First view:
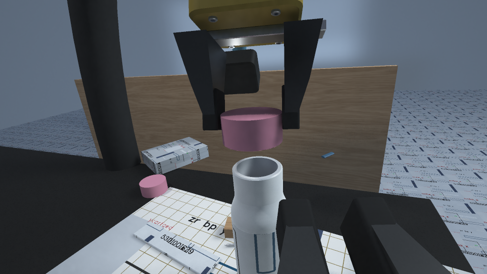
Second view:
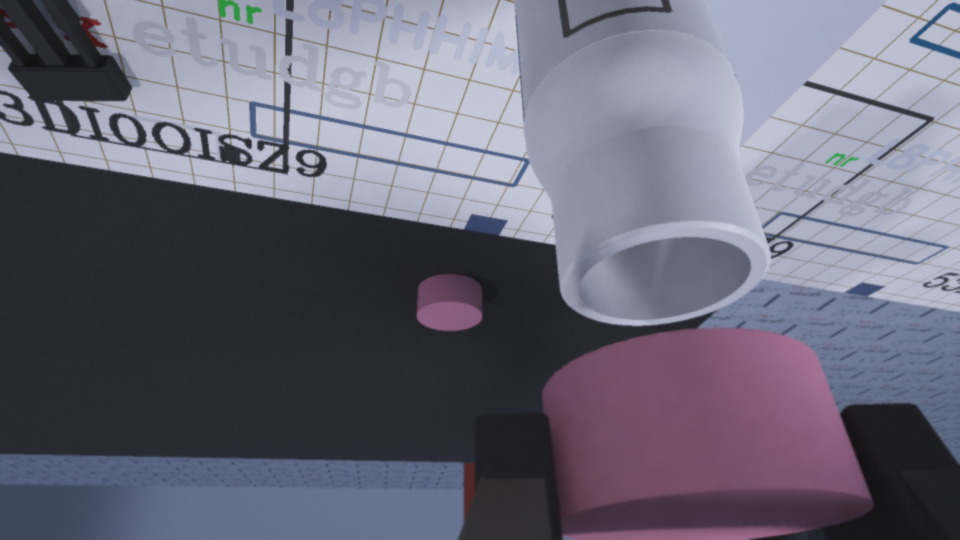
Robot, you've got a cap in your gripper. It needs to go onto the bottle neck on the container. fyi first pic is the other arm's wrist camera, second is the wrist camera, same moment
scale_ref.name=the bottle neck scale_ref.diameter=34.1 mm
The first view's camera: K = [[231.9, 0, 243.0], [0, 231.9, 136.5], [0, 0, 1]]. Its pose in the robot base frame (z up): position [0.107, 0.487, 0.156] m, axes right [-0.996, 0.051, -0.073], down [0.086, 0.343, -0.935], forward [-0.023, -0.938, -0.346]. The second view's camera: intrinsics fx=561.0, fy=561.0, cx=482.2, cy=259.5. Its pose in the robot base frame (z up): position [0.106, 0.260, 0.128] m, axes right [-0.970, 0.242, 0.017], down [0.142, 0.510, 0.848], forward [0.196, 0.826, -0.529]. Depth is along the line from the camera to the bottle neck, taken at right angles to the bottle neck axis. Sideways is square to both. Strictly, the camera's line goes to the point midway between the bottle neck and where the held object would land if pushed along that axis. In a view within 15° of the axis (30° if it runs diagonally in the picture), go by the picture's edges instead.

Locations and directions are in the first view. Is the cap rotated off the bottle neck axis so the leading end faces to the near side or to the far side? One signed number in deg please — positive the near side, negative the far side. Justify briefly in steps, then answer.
If it were straight, the cap would be seen about 69° from end-on
It's seen about 71° from end-on
Its rear end leans 71 - 69 = 2° to the far side, so its leading end points to the near side
Final answer: 2
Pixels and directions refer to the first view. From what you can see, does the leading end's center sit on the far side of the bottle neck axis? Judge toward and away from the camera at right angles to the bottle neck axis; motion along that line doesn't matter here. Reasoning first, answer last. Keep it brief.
The first view: leading end at (252, 140), bottle neck at (257, 166)
The second view: leading end at (673, 387), bottle neck at (662, 283)
Let g be the gap along the axis, d the offset away from the first view's camera, and s the offset to the right in the first view
s ≈ -1.9 mm
In the first view it looks 17.0 mm out along the axis: 0.88 g + 0.47 d = 17.0
In the second view it looks 15.4 mm out along the axis: 0.89 g - 0.46 d + 0.09 s = 15.4
Solving: g = 18.4 mm, d = 1.7 mm
Final answer: Yes
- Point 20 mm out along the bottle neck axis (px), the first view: (255, 139)
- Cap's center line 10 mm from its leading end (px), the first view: (251, 125)
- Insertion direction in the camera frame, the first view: [0.07, 0.94, 0.35]
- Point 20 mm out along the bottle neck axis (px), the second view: (687, 400)
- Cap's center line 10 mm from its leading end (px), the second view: (687, 455)
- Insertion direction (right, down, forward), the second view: [-0.02, -0.85, 0.53]
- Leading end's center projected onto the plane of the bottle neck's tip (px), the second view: (651, 280)
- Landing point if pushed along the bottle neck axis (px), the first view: (254, 165)
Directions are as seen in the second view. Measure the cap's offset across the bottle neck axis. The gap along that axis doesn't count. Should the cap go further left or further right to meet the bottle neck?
right
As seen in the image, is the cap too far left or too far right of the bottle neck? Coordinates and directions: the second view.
Too far left
